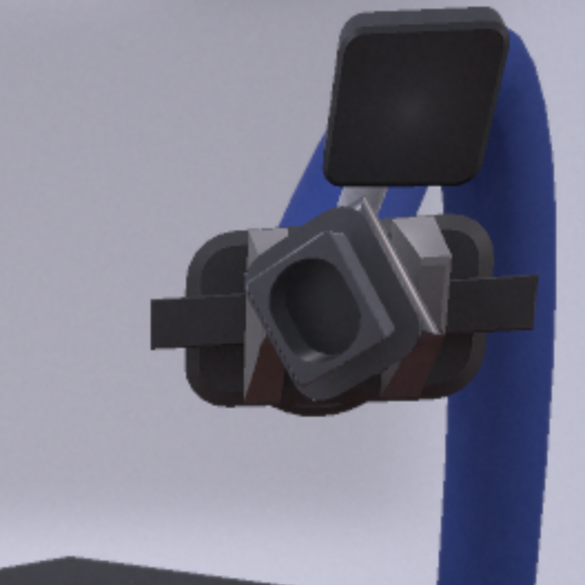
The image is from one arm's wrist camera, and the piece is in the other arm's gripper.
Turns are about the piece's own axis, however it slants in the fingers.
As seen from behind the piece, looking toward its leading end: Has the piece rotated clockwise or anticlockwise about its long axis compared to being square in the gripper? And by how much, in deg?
clockwise, 30 degrees
